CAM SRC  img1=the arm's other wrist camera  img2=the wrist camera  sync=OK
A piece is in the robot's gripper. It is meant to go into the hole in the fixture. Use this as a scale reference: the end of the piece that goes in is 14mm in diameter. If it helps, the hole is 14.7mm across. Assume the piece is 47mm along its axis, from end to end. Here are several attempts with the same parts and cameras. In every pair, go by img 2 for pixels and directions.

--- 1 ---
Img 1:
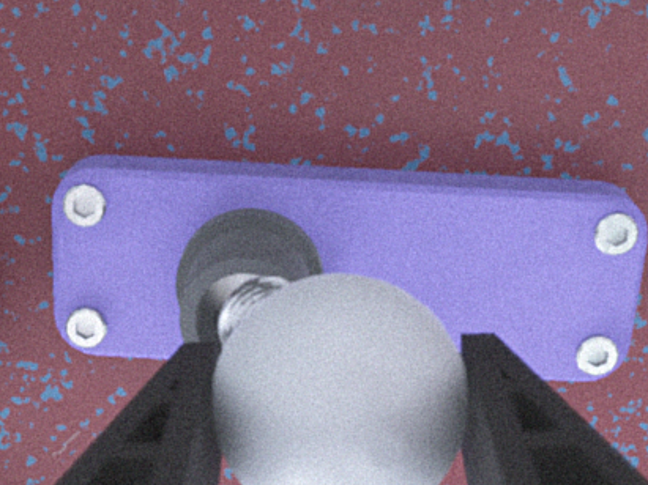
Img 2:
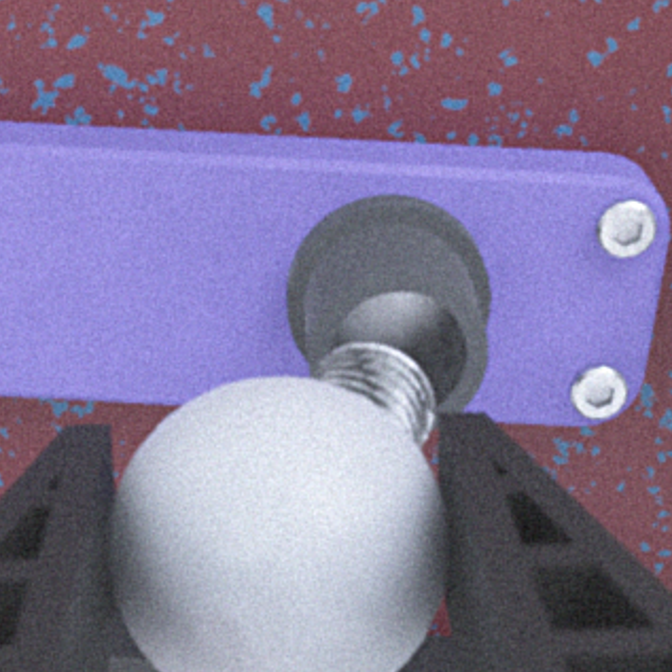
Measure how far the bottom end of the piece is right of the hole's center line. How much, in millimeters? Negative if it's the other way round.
-3.4
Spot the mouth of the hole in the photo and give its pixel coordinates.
x=398, y=356

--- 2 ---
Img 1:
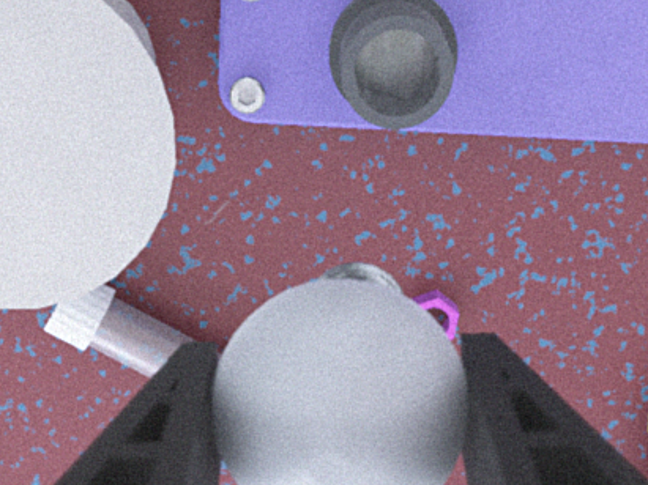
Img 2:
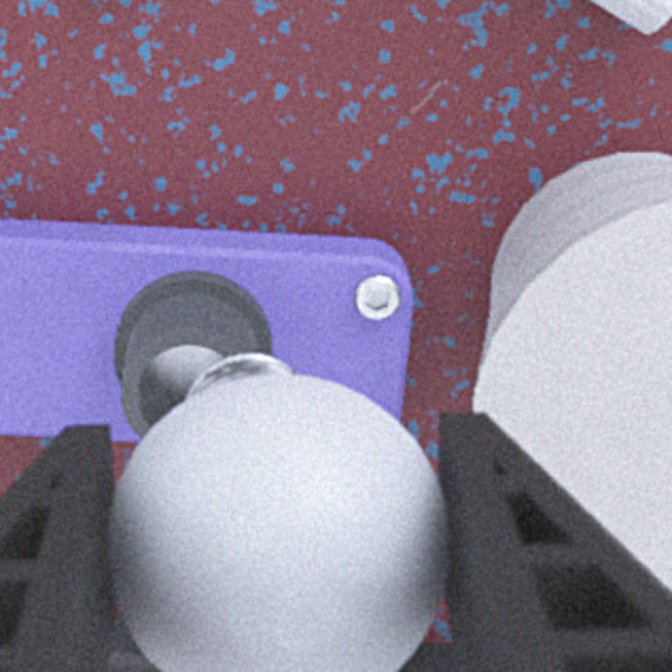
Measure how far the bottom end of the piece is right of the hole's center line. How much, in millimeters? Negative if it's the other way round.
+6.9
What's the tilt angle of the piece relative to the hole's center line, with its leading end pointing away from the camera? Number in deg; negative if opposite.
+1
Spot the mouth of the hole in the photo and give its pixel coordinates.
x=189, y=395
